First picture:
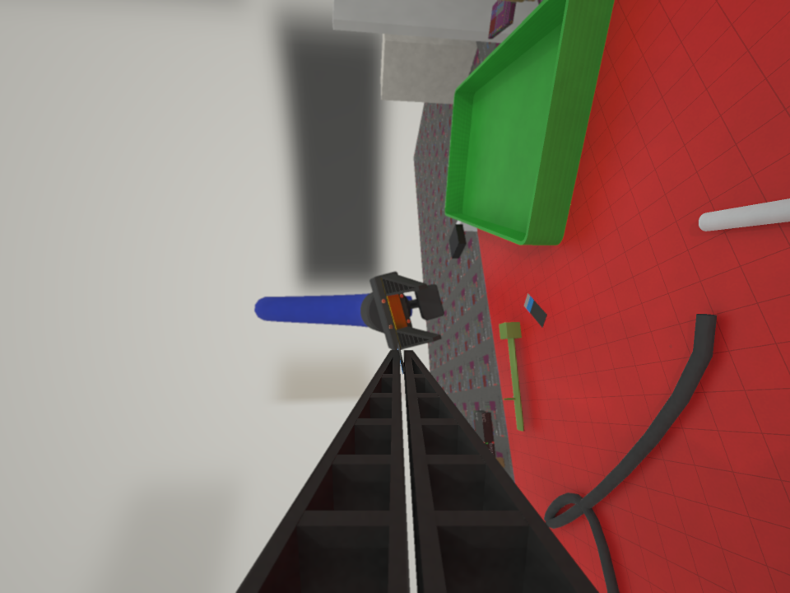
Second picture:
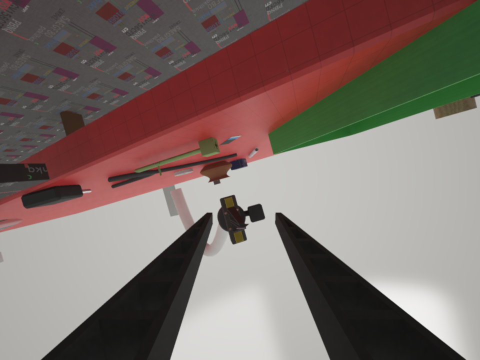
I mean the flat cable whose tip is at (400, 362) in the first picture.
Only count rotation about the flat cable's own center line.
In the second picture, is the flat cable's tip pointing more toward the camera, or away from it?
toward

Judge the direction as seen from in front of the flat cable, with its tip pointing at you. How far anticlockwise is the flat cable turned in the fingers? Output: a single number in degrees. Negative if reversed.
-12

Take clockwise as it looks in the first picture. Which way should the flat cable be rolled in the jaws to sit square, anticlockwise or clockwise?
clockwise

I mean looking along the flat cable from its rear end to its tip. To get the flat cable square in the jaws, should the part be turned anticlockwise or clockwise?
clockwise
